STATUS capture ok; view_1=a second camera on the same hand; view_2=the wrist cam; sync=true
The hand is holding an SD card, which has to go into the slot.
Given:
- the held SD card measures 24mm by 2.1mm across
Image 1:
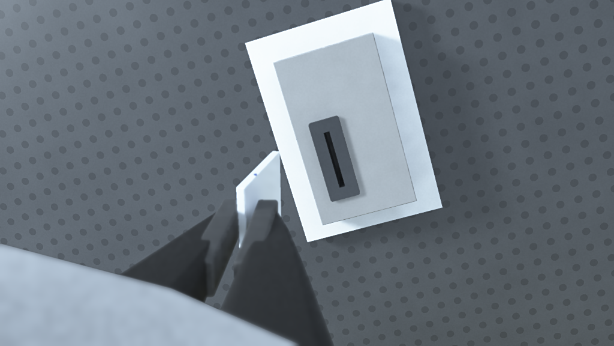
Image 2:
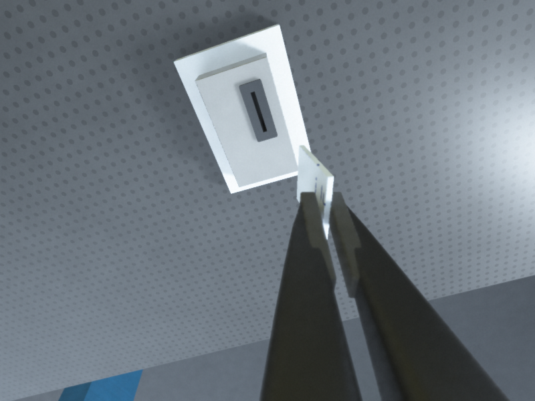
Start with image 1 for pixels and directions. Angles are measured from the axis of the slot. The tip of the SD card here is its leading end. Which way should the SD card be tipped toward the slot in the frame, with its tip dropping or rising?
dropping
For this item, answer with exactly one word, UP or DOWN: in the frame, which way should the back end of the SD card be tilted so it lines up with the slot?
UP
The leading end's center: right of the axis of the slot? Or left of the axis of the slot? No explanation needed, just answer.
Left
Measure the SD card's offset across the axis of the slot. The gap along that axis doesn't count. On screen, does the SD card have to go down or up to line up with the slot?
Down
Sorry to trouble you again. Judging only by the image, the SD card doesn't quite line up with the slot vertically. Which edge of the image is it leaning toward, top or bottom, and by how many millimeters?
Top, 5.6 mm
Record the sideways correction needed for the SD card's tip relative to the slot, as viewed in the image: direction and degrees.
Left, 9°
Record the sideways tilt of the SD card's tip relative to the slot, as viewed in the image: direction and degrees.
Right, 9°
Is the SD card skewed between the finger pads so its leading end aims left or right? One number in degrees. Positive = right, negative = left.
+11
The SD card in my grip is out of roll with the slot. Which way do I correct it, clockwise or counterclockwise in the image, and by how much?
Counterclockwise, by 17°.
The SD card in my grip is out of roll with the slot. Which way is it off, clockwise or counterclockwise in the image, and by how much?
Clockwise, by 17°.
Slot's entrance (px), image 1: [334, 159]
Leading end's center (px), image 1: [277, 189]
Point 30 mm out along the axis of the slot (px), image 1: [333, 178]
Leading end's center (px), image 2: [300, 172]
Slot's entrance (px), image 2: [259, 112]
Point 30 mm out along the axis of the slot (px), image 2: [259, 130]
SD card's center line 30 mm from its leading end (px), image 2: [325, 207]
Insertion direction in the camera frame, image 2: [-0.03, -0.54, 0.84]
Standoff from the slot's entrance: 6.48 cm
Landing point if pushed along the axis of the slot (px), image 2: [287, 121]
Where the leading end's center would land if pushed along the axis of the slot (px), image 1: [295, 146]
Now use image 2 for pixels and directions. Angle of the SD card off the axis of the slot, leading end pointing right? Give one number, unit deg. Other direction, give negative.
-10
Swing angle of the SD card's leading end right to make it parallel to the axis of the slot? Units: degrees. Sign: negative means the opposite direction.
+10
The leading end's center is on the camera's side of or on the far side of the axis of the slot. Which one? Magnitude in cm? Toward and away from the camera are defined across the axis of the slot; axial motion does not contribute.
Far side, 0.80 cm
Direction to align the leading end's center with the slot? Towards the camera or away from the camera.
Towards
